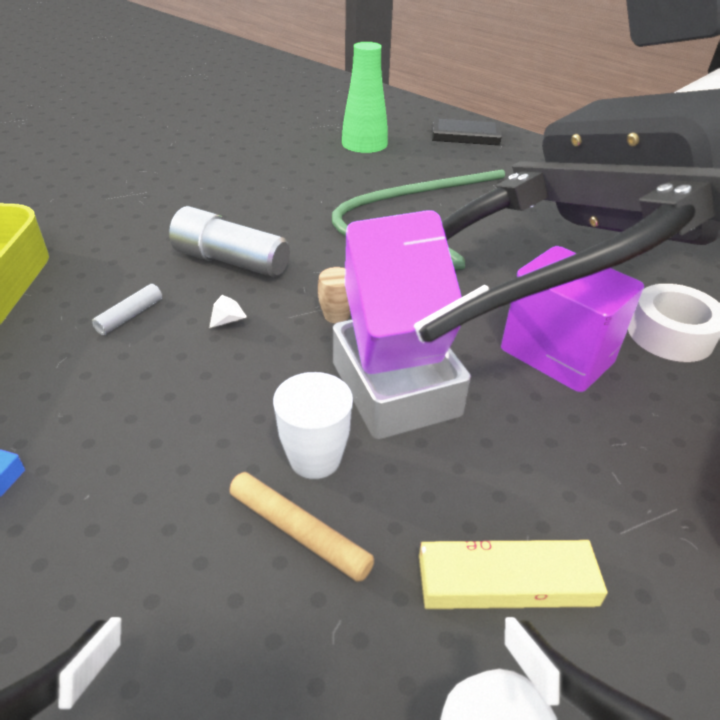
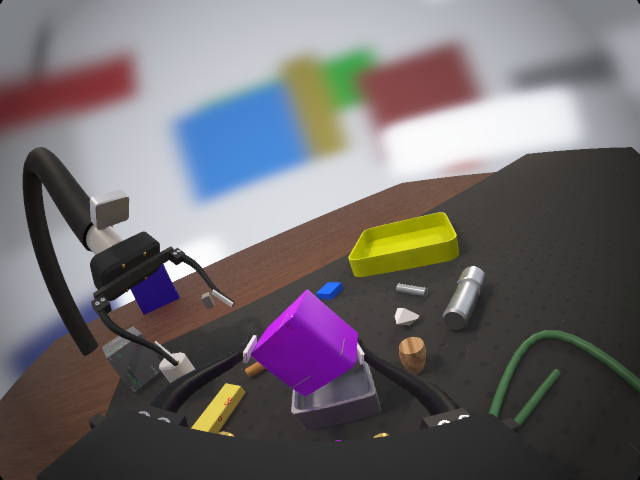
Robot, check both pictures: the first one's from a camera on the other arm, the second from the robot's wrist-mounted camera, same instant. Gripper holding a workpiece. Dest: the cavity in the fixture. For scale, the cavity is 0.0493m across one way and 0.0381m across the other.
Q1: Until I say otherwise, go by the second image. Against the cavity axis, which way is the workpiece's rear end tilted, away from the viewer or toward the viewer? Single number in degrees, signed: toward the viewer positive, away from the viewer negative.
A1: -18
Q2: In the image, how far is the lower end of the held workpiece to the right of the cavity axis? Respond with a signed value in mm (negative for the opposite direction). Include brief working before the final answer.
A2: Leading end at (331,365), cavity at (330,381)
Gap along the axis ≈ 14.3 mm
Pushed straight in, it lands at (337,378)
Its miss has a component of 7.9 px to the right
Scale that way ≈ 1.43 px/mm
Offset = 7.9 / 1.43 = 5.5 mm
Final answer: +5.5
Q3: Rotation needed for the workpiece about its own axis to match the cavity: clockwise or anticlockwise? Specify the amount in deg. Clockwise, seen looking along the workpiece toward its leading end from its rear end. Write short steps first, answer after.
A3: Across its leading end, its midline runs from (308,380) to (357,346)
Matched to the cavity, that would run from (308,383) to (356,343)
So it's rolled about 9° clockwise
Final answer: 9 deg anticlockwise
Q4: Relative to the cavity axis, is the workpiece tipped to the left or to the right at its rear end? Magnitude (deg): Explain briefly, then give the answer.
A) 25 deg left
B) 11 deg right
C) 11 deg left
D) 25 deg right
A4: Leading end at (331,365)
30 mm back along its center line: (297,338)
If it were straight, that would be at (316,332)
The difference has a component of 20.3 px to the left
At about 1.6 px/mm, that's 20.3 / 1.6 = 12.7 mm
Its rear end leans asin(12.7 / 30) = 25° that way, so its leading end points to the right
Final answer: A
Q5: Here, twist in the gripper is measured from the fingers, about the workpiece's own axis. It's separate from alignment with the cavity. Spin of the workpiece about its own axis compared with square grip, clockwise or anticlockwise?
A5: Clockwise
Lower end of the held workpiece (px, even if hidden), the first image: (394,318)
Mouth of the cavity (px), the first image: (399,349)
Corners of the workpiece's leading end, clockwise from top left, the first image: (344,277), (421,264), (445,360), (364,374)
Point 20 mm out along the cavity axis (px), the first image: (402,314)
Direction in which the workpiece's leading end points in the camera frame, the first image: [-0.04, 0.32, 0.95]
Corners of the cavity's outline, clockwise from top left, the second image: (298,371), (360,354), (369,391), (296,409)
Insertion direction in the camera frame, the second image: [0.32, 0.92, 0.24]
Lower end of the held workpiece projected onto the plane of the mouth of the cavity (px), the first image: (392,342)
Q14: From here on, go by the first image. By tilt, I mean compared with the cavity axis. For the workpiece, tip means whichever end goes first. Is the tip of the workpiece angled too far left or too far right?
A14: Too far left
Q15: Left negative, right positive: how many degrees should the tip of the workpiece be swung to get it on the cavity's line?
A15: 4°
